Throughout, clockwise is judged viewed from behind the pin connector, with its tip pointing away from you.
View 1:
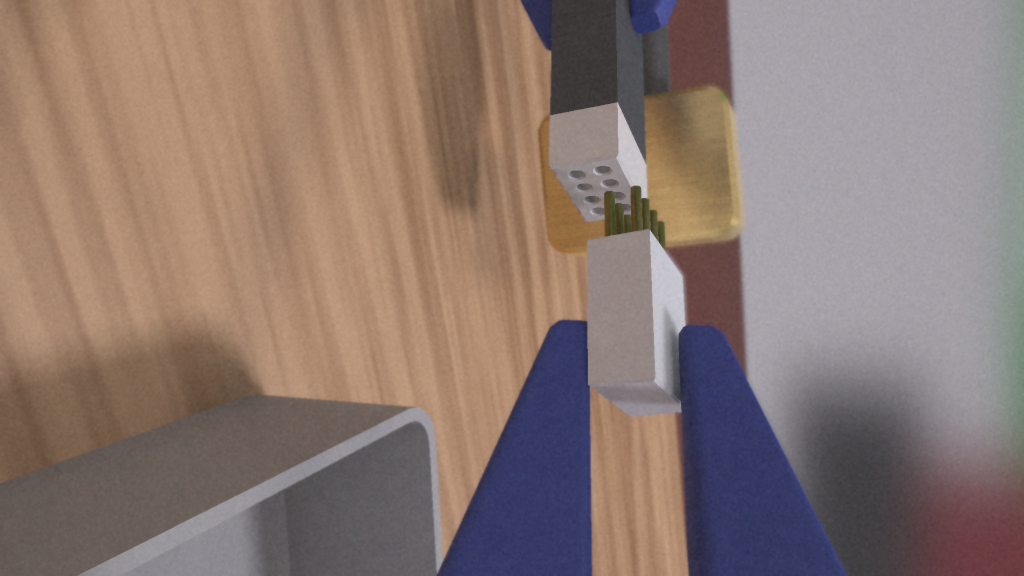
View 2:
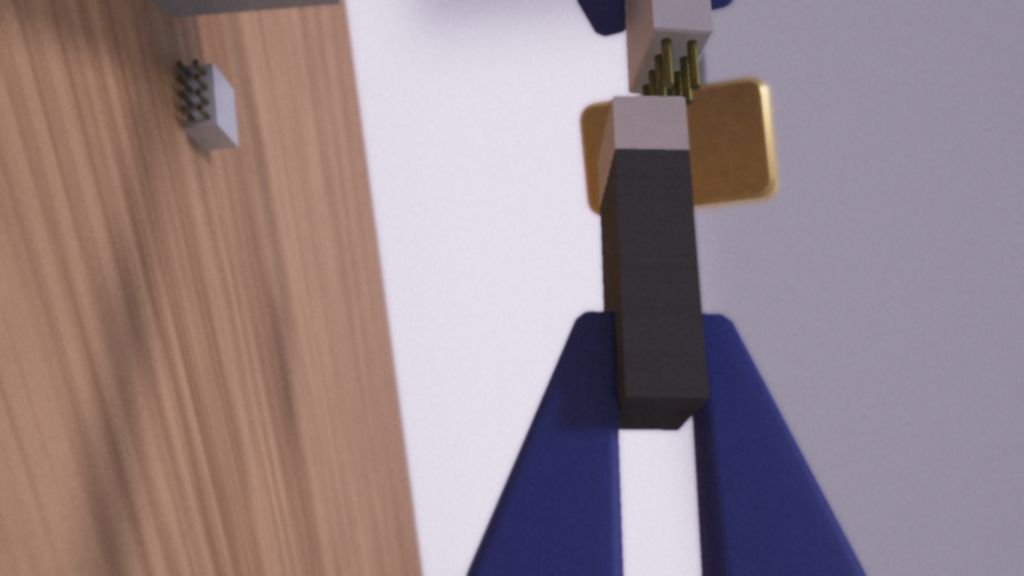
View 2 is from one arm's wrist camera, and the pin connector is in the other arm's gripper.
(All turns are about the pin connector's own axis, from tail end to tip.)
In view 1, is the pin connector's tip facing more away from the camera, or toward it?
Away
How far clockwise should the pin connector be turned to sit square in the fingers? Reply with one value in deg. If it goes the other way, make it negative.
28
